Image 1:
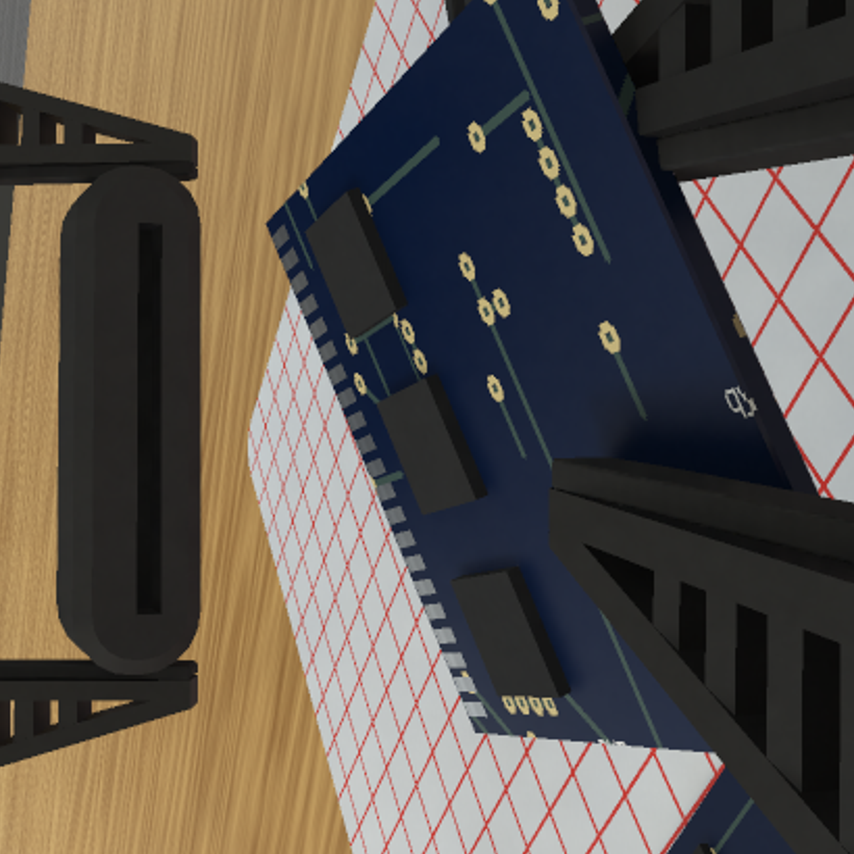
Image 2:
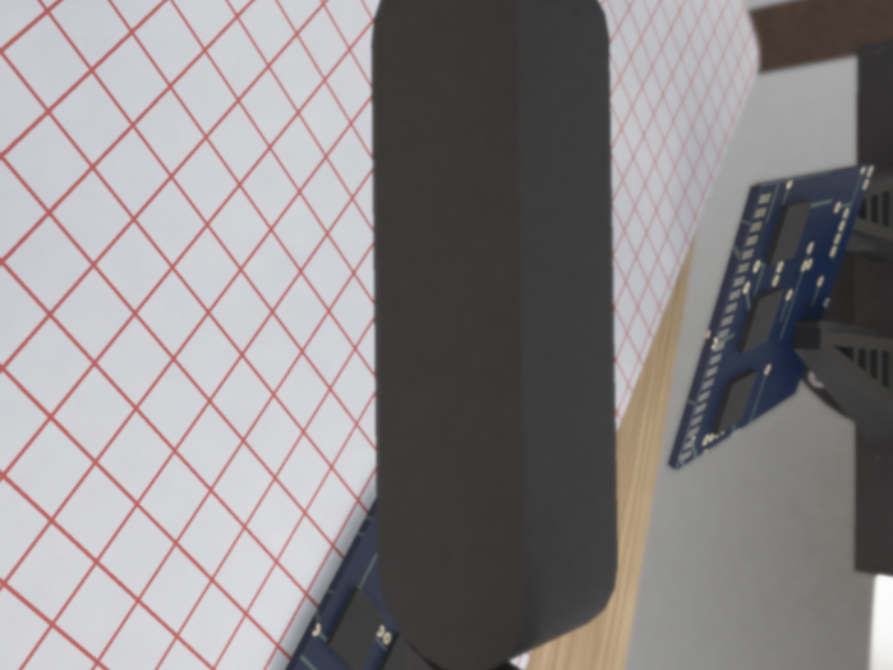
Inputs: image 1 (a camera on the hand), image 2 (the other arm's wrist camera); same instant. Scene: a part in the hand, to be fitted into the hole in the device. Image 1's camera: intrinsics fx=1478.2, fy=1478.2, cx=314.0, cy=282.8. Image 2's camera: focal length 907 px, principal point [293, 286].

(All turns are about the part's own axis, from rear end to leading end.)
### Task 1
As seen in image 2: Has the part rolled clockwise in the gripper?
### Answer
Yes
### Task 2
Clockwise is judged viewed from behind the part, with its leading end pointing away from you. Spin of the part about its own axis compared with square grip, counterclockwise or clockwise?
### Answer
Counterclockwise
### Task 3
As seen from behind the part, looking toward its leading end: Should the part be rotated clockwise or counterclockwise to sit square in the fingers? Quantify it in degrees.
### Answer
20° clockwise
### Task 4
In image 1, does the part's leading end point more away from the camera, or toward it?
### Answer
Away
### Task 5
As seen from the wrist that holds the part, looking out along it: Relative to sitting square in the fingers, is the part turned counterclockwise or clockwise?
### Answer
Counterclockwise
